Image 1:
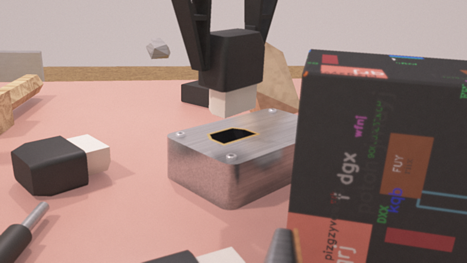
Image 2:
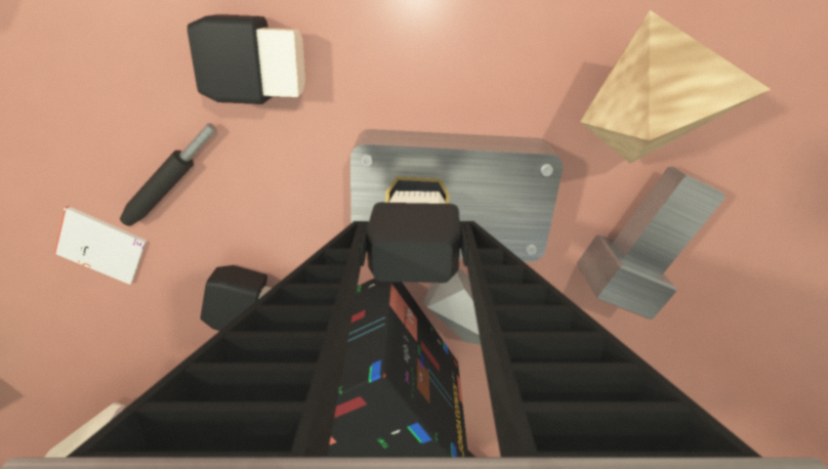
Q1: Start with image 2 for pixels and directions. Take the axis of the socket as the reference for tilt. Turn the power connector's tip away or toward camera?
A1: away

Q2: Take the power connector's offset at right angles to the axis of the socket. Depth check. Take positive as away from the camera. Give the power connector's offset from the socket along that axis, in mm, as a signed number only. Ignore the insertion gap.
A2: -1.0

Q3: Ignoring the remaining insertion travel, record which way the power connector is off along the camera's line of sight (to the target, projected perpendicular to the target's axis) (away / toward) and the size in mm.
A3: Toward, 1.0 mm

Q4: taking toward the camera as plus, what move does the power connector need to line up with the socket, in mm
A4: -1.0 mm

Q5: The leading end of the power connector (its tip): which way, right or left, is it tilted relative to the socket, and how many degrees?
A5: Right, 3°

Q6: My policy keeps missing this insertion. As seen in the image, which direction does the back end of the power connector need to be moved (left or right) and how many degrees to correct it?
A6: Right, 3 degrees

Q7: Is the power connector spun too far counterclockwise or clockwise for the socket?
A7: Counterclockwise

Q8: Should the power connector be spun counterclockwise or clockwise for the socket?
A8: Clockwise

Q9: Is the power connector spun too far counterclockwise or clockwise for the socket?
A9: Counterclockwise
